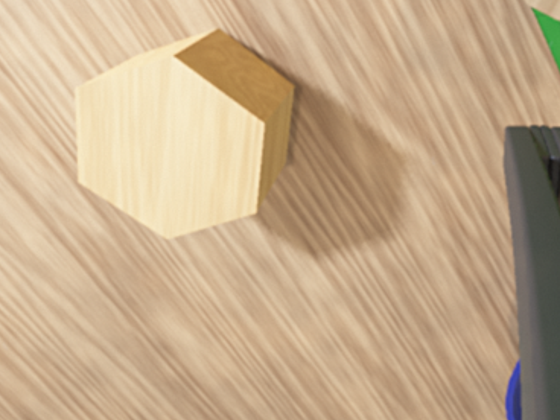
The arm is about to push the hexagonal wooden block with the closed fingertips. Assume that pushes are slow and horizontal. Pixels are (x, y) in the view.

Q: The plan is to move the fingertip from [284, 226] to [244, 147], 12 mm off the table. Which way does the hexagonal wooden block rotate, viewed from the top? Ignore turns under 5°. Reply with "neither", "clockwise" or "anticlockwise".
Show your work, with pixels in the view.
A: In the view, it goes mostly up.
The center of mass is at [193, 130]. Projected to the push's height, it's at [202, 122].
The push's line passes right of the center of mass.
Pushing up, right of the center of mass, turns it counterclockwise.
Answer: anticlockwise
